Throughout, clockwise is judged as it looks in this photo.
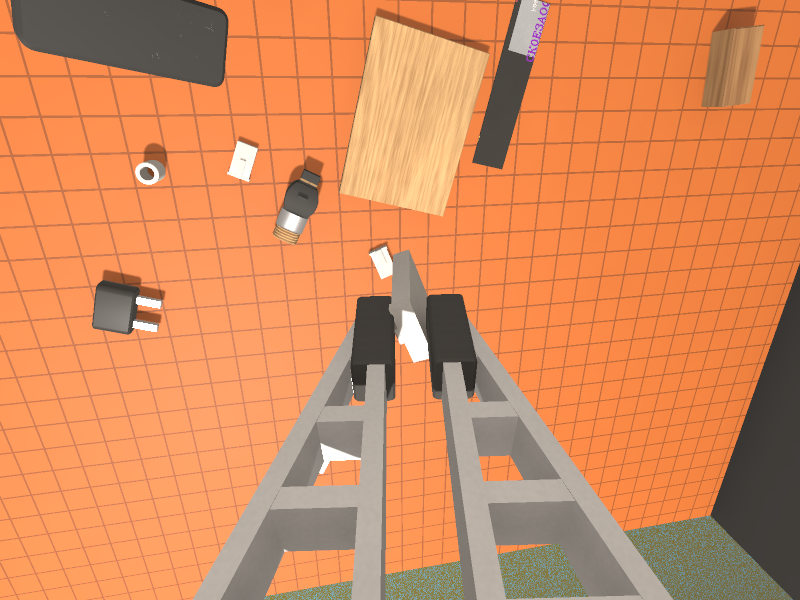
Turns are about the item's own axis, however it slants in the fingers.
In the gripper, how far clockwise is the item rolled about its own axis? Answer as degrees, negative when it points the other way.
-18.9
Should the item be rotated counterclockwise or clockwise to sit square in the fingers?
Clockwise
